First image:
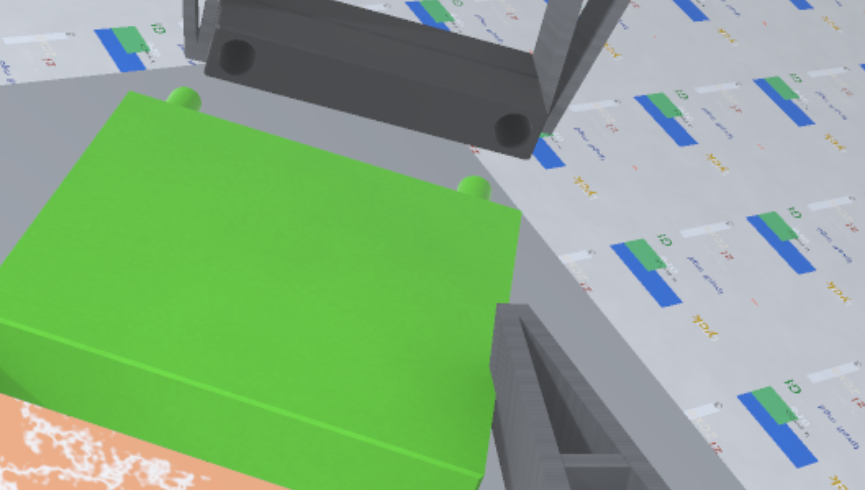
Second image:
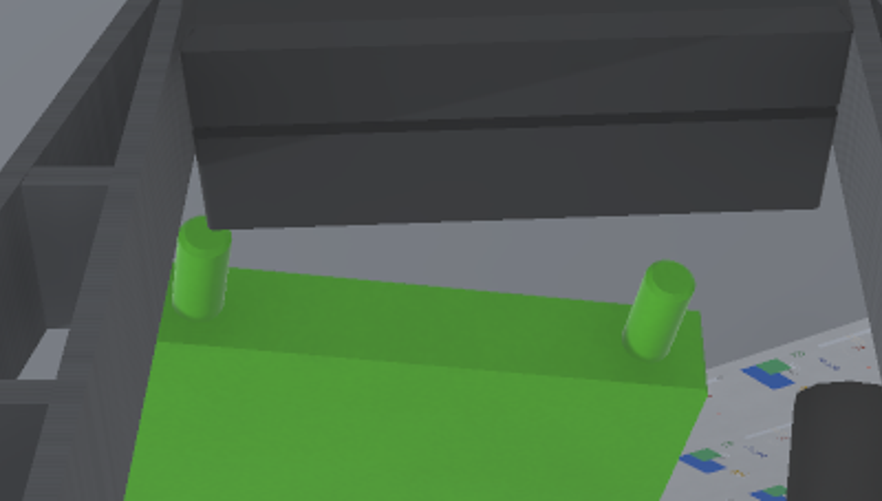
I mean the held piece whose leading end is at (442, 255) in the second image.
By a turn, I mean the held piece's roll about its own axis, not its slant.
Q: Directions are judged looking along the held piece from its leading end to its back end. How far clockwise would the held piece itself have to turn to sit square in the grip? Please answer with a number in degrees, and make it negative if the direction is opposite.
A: +13
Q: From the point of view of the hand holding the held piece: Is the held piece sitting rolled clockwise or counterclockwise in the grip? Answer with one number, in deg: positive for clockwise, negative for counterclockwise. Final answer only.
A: +13
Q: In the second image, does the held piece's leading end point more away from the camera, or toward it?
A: Toward
